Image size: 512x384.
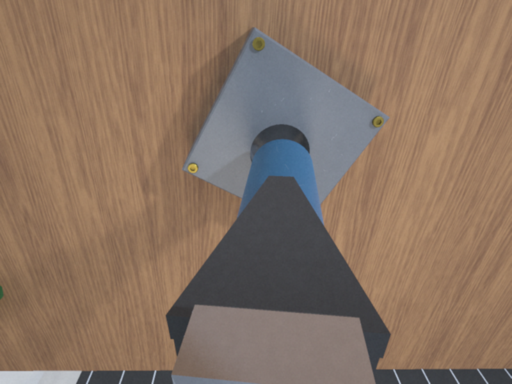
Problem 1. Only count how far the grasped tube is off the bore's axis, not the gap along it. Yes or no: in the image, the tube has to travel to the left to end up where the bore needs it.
No
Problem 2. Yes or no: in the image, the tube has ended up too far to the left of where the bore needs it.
Yes
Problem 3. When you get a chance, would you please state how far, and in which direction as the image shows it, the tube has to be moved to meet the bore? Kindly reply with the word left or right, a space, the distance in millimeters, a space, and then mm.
right 1.4 mm
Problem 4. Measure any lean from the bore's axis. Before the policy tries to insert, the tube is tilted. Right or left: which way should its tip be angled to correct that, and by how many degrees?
Left, 7 degrees
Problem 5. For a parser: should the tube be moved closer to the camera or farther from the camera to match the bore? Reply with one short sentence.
It should be moved closer to the camera.
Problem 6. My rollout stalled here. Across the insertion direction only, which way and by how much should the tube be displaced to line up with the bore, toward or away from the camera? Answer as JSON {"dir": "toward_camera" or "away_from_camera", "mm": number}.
{"dir": "toward_camera", "mm": 3.7}
